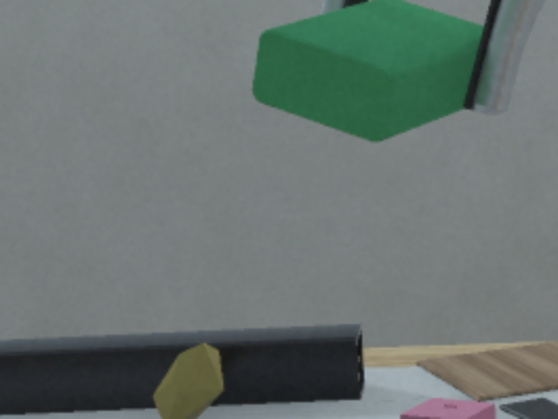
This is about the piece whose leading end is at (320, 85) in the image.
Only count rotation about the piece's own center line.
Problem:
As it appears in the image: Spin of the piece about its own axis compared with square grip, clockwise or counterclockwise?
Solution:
clockwise
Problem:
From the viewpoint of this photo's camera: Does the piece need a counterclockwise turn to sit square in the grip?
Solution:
yes
